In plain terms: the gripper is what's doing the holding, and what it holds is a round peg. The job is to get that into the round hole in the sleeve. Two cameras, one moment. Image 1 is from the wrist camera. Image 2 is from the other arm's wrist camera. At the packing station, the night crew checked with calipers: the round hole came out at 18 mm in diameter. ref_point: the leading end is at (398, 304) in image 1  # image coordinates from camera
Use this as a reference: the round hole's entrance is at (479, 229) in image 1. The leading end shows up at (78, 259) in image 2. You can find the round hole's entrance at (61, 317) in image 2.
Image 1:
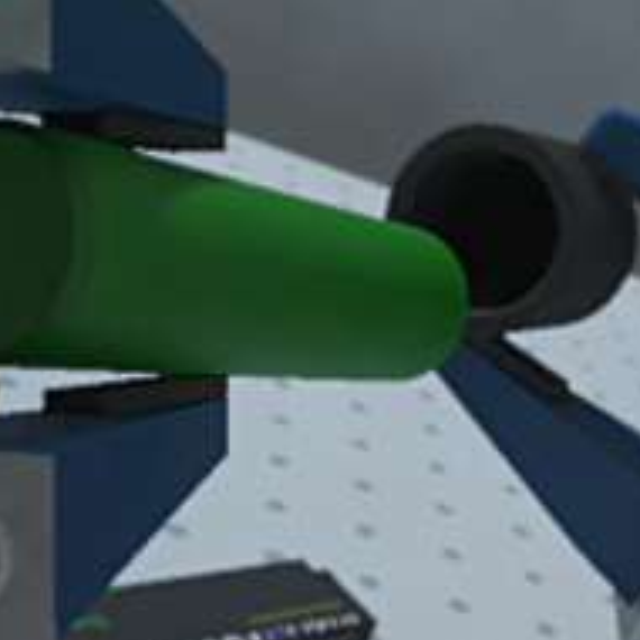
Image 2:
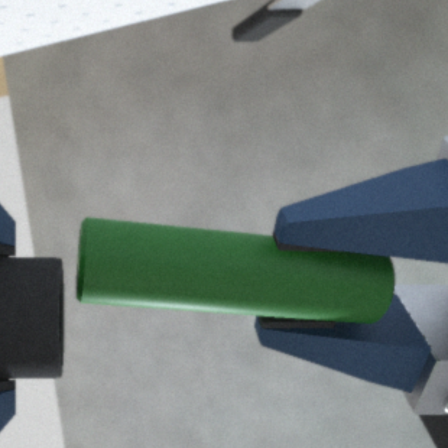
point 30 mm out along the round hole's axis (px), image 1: (356, 221)
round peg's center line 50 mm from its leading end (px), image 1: (119, 261)
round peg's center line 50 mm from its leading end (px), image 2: (312, 279)
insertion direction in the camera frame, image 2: [-0.99, 0.00, -0.15]
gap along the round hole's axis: 3.2 mm
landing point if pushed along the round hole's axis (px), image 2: (62, 259)
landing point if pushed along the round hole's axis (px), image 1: (410, 304)
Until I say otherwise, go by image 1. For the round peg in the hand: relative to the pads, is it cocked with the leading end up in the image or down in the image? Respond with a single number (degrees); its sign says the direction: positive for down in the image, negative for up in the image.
5
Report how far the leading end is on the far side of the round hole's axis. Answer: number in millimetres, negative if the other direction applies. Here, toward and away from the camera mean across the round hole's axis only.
8.3
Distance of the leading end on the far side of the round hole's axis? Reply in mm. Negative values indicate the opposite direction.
8.3
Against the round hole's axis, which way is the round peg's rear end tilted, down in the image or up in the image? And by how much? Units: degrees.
up, 5 degrees
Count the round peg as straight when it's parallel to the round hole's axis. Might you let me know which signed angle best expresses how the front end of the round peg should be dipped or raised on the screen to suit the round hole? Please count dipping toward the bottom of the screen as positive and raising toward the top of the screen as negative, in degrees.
-5°
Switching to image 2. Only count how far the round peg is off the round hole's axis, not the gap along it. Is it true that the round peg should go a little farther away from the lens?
No
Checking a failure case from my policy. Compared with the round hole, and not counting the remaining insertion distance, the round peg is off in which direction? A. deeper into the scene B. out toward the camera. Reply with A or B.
A
